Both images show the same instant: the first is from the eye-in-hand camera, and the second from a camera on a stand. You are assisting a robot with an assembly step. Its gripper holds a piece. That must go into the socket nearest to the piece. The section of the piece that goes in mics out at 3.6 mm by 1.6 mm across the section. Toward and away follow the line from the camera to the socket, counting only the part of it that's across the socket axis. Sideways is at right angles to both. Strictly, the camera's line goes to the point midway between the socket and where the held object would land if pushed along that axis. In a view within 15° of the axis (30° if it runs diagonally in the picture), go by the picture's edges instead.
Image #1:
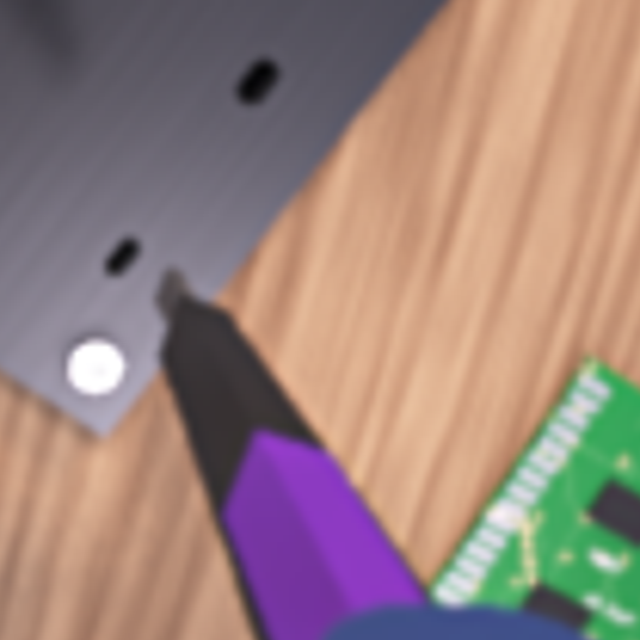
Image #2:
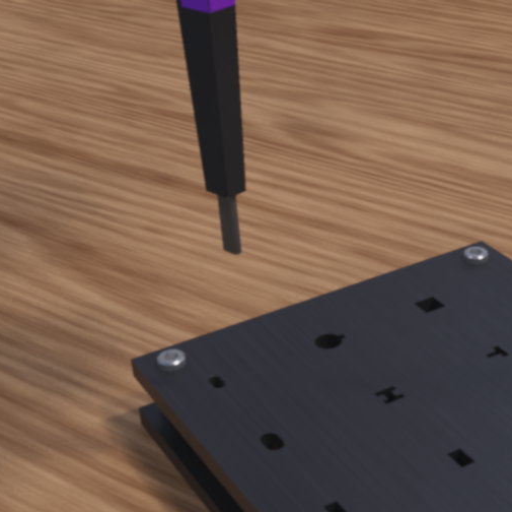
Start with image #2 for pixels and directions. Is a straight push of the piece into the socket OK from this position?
No. Roll the piece 18.0° clockwise, as seen from its rear end. Shift the piece 5.0 mm left and 2.8 mm away from the camera. Then slide it straight in.
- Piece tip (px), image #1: (168, 286)
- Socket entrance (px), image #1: (122, 257)
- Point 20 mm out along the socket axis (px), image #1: (157, 329)
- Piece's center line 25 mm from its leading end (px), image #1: (228, 402)
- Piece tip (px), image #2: (232, 250)
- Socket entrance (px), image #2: (216, 381)
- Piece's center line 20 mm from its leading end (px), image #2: (219, 133)
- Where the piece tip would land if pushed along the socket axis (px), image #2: (247, 386)
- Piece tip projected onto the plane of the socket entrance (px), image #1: (120, 197)
